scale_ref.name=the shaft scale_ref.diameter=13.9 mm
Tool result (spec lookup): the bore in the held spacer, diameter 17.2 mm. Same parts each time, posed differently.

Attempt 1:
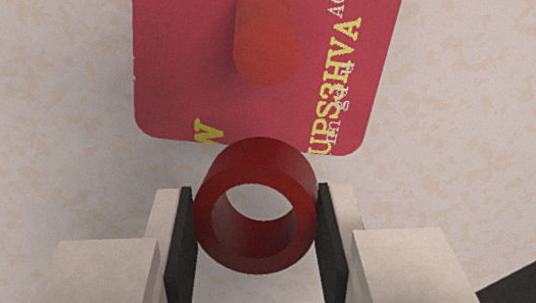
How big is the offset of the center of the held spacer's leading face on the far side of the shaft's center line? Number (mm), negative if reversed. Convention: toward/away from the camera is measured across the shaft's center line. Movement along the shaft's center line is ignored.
+30.2
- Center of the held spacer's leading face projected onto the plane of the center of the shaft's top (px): (261, 177)
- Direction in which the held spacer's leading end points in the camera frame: [0.04, -0.40, 0.91]

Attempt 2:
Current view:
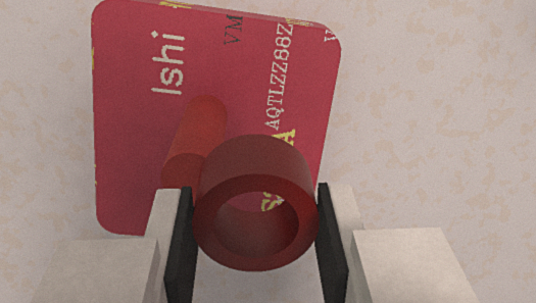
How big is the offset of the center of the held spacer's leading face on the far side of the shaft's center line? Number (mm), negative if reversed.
-4.8
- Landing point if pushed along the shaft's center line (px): (255, 168)
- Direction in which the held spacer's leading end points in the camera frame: [-0.09, -0.55, 0.83]

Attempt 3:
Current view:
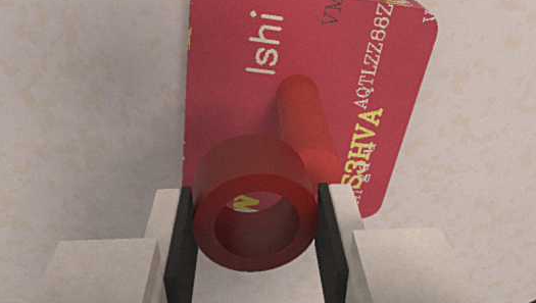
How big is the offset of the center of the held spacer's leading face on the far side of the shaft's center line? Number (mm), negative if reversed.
-4.8
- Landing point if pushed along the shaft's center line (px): (251, 164)
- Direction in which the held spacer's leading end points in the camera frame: [-0.16, -0.54, 0.82]

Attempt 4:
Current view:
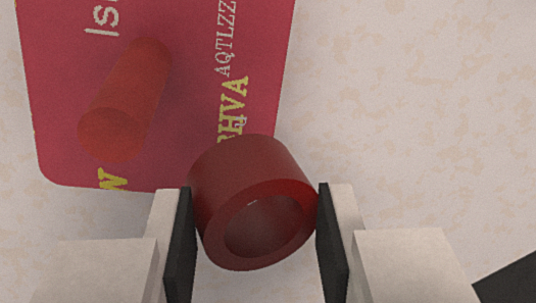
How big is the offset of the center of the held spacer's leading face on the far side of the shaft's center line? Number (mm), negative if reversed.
+0.6
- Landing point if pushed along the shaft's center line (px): (240, 168)
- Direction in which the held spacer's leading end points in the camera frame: [-0.40, -0.60, 0.69]

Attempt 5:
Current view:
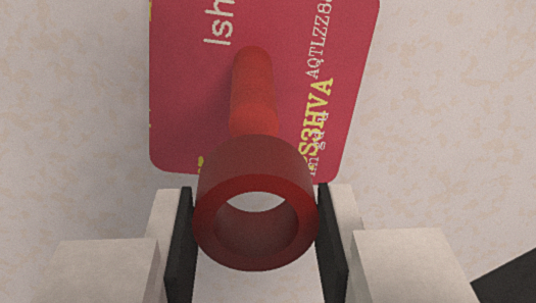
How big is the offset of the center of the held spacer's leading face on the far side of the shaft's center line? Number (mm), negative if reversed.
0.0
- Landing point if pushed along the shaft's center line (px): (254, 126)
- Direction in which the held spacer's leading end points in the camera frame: [-0.09, -0.55, 0.83]

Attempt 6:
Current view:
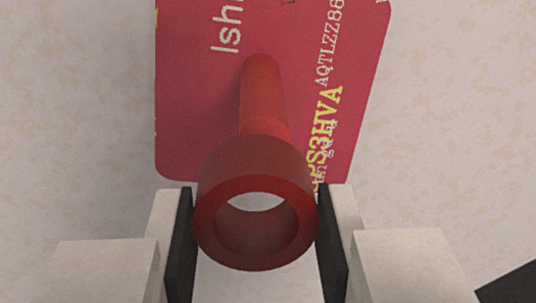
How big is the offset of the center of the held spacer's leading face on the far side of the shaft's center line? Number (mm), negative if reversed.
-1.6
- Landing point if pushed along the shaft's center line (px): (254, 134)
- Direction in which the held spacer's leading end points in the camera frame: [-0.09, -0.55, 0.83]

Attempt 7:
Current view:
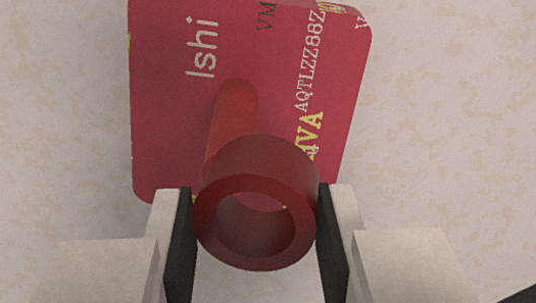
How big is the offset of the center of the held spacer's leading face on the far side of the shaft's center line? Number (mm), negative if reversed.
-7.4
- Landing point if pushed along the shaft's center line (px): (264, 151)
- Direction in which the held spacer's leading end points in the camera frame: [0.09, -0.55, 0.83]

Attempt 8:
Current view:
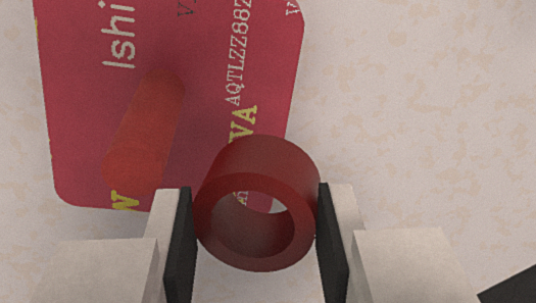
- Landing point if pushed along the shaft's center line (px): (265, 169)
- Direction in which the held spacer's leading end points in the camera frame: [0.12, -0.53, 0.84]
